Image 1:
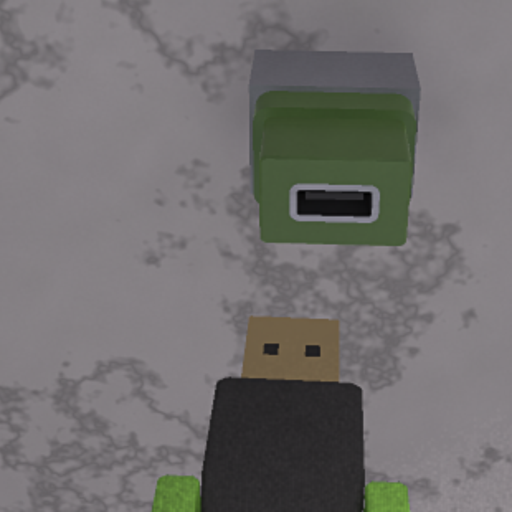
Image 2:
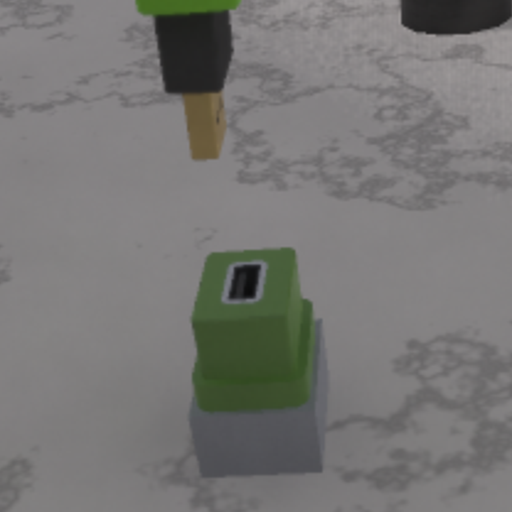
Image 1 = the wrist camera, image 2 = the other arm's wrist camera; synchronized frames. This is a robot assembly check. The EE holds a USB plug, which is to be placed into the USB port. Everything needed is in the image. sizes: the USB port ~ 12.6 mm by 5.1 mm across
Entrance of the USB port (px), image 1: (334, 203)
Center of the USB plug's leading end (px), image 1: (294, 328)
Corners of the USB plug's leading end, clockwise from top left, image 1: (249, 314), (339, 318), (338, 343), (249, 339)
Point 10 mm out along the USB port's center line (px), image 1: (335, 241)
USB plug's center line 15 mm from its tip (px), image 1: (287, 426)
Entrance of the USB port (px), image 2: (244, 282)
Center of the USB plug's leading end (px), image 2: (209, 144)
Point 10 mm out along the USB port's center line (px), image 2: (237, 234)
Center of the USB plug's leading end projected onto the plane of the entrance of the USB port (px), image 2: (236, 299)
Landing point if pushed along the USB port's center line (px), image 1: (299, 197)
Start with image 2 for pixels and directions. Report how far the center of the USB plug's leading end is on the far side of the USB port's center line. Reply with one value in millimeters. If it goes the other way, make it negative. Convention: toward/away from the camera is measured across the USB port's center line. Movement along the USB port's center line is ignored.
-5.6
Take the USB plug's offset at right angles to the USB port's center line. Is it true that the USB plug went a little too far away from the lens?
No
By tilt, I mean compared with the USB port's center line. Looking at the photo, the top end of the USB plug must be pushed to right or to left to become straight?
left
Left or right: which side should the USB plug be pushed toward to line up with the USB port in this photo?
right
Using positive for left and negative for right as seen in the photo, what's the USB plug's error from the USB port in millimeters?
+2.1 mm
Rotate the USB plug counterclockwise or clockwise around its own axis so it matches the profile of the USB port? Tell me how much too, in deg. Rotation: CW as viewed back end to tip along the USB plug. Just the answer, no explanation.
0.0 degrees
